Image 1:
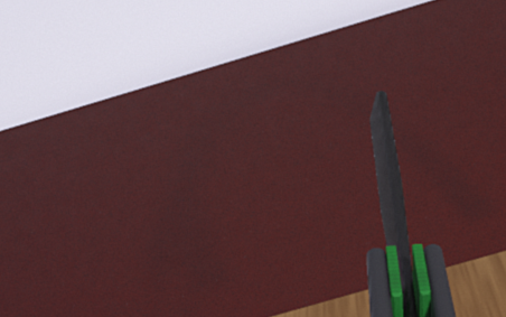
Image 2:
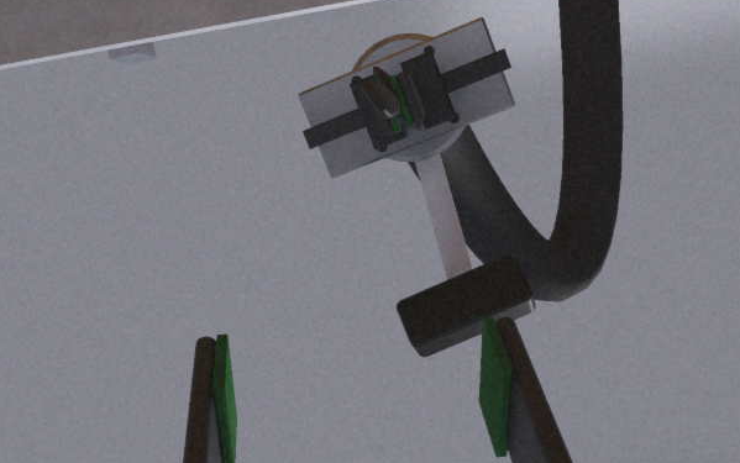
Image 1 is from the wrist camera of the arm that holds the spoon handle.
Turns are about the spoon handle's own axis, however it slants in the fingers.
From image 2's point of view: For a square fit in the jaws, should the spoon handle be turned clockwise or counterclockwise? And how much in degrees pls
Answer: clockwise, 15°
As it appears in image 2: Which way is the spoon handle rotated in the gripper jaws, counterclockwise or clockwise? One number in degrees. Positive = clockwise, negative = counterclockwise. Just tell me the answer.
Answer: -15
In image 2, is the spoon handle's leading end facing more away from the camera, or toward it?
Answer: toward
